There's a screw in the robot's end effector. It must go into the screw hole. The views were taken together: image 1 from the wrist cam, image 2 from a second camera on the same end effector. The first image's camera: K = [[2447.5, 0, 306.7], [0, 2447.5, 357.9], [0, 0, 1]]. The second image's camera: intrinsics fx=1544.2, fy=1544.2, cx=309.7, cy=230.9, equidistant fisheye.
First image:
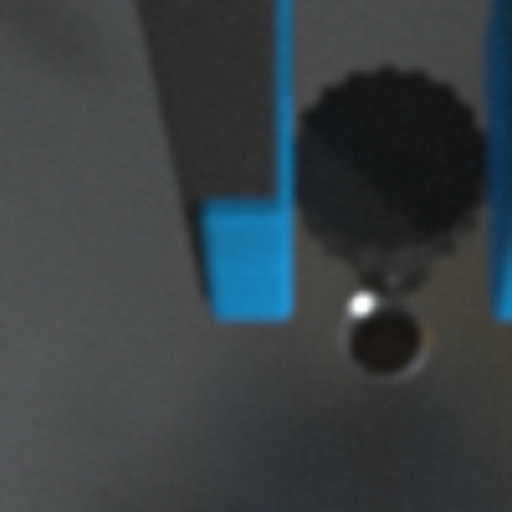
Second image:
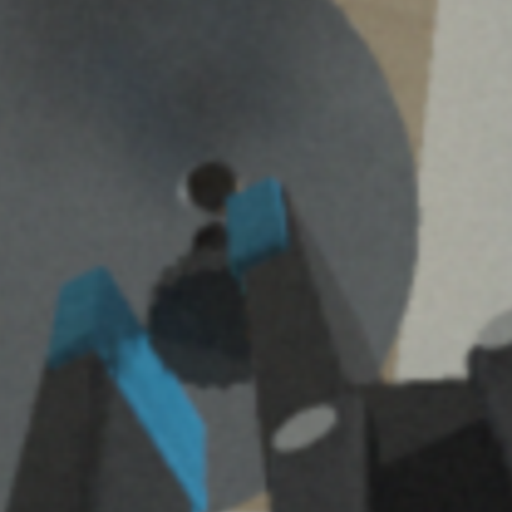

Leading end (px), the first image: (393, 267)
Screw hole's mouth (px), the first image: (385, 337)
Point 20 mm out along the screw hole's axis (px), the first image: (392, 257)
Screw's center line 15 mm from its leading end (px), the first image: (390, 198)
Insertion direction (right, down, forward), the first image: [0.00, 0.31, 0.95]
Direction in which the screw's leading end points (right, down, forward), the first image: [0.05, 0.30, 0.95]
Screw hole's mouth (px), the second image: (210, 189)
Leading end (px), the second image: (216, 243)
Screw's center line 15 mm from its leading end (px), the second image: (214, 297)
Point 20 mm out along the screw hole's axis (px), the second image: (215, 246)
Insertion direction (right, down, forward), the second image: [-0.08, -0.36, 0.93]
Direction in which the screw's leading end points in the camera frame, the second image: [-0.04, -0.38, 0.92]
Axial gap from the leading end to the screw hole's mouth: 18.5 mm
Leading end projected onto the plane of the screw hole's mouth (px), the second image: (212, 190)
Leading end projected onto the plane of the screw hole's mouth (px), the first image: (385, 340)
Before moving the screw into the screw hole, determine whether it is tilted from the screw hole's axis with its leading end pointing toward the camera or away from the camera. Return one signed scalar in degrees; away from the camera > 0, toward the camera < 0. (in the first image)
0.4
